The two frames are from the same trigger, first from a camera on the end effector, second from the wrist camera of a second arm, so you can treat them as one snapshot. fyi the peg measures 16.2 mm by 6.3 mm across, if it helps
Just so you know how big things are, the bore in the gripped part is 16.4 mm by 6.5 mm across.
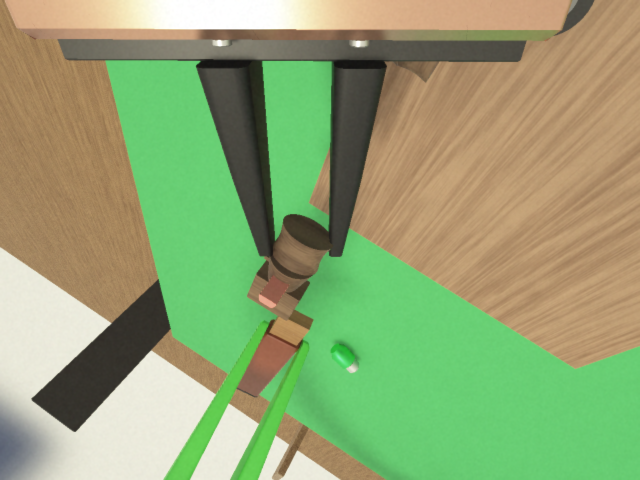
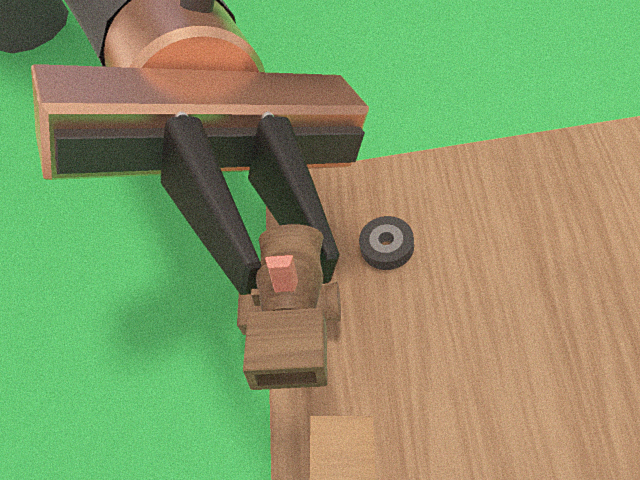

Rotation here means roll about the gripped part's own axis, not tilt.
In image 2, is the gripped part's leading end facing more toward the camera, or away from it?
Toward
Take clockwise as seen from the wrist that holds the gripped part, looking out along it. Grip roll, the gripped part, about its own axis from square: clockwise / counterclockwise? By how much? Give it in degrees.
23° clockwise
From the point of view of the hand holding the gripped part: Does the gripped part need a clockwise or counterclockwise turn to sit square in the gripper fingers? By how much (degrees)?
23° counterclockwise
